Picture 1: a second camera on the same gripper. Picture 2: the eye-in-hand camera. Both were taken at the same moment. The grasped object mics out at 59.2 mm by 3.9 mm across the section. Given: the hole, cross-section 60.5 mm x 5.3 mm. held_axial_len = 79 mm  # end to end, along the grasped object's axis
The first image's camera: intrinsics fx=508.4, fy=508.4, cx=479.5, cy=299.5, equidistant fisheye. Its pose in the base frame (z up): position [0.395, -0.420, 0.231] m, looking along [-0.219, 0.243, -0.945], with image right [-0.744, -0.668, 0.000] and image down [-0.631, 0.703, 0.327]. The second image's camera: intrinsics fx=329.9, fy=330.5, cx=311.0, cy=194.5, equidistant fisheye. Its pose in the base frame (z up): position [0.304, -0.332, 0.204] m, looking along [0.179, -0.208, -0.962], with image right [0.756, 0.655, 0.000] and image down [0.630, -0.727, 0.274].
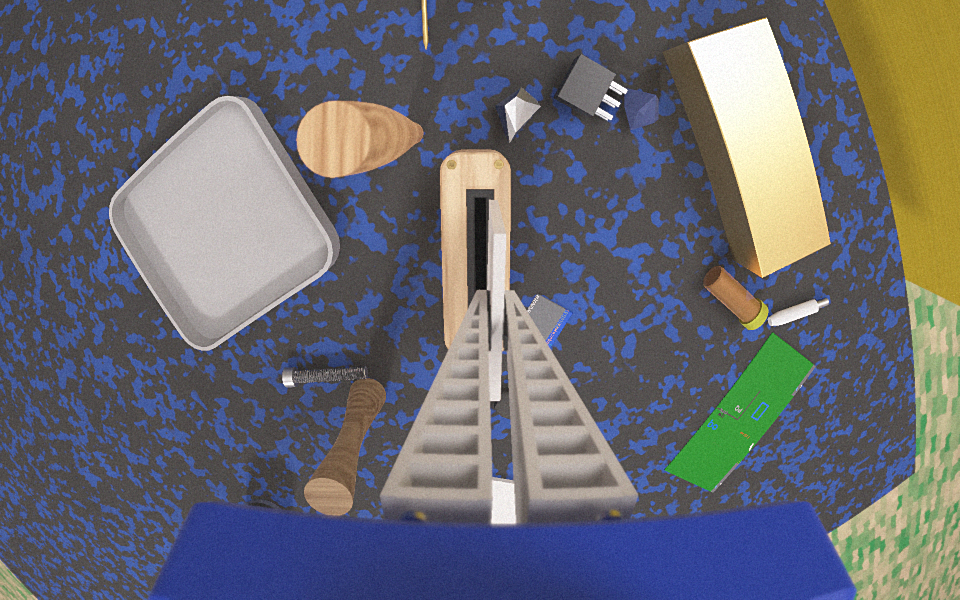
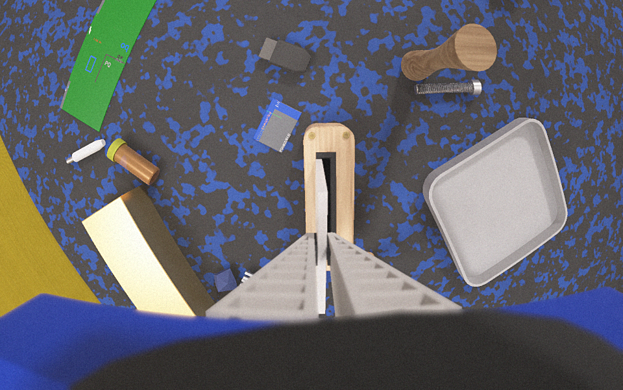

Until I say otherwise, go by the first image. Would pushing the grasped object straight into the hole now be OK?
No. Shift the grasped object 5.4 mm to the left. Then guide it straight in.
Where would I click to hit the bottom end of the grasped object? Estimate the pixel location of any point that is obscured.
[491, 261]
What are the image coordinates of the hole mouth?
[480, 261]
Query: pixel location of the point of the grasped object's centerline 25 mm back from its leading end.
[493, 276]
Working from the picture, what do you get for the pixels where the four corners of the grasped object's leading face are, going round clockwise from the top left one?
[489, 199], [497, 199], [494, 320], [486, 319]
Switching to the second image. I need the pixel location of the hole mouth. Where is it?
[326, 204]
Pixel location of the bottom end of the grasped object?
[318, 203]
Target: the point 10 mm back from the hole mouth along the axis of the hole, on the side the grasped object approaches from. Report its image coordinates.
[327, 208]
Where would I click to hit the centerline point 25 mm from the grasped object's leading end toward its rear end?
[319, 216]
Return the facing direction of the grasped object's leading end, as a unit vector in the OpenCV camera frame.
[0.00, -0.27, 0.96]
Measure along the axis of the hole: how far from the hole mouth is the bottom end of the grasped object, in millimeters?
0.1 mm
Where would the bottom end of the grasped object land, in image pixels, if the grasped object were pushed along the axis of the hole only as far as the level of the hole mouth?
[318, 203]
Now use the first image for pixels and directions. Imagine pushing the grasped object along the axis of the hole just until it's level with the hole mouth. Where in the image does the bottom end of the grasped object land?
[491, 261]
